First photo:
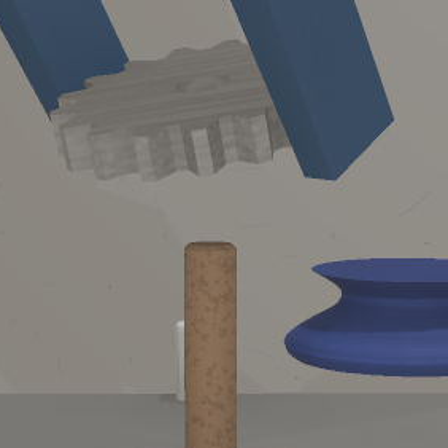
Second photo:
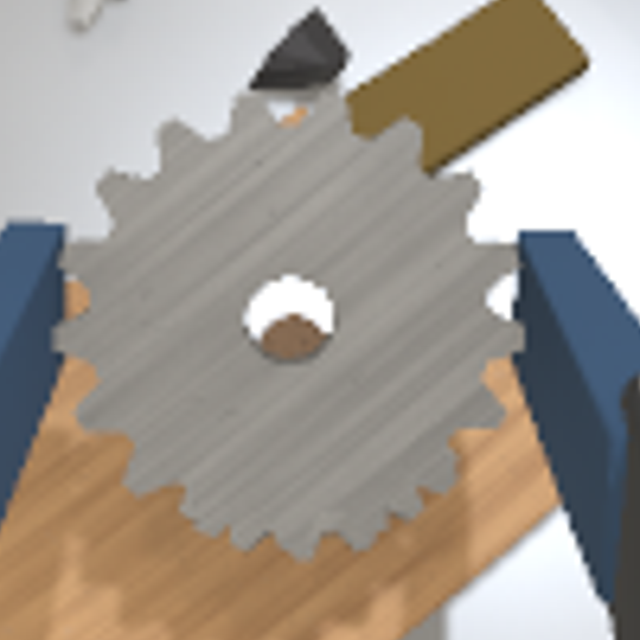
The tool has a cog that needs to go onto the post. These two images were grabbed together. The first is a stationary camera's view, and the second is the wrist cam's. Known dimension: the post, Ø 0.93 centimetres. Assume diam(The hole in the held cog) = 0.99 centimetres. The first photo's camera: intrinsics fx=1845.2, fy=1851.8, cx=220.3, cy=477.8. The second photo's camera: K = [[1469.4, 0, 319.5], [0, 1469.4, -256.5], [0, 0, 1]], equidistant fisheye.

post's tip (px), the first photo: [210, 243]
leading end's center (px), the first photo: [209, 126]
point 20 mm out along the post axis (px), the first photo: [210, 127]
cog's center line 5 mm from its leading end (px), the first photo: [204, 98]
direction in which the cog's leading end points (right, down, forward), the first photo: [0.17, 0.87, 0.46]
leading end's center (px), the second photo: [289, 316]
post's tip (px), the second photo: [294, 346]
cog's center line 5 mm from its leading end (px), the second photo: [290, 320]
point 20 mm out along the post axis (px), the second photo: [289, 316]
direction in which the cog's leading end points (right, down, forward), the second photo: [-0.04, 0.29, 0.96]
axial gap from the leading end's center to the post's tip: 20.2 mm
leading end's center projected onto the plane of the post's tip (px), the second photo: [294, 346]
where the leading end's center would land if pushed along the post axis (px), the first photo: [210, 243]
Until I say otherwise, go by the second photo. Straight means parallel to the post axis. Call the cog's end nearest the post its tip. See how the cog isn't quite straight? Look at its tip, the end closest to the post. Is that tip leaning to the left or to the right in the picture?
Left
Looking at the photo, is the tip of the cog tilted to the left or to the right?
To the left.
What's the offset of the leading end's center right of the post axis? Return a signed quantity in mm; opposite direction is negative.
0.0
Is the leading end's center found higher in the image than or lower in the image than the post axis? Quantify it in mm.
0.0 mm
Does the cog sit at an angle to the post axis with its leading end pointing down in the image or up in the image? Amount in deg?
17.0° up
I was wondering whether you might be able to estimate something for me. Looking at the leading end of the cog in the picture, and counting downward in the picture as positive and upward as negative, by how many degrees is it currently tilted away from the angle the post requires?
-17.0°
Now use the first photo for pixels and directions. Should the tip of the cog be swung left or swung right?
It should be swung left.
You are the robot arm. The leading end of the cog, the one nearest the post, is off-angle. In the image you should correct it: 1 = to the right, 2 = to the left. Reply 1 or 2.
2
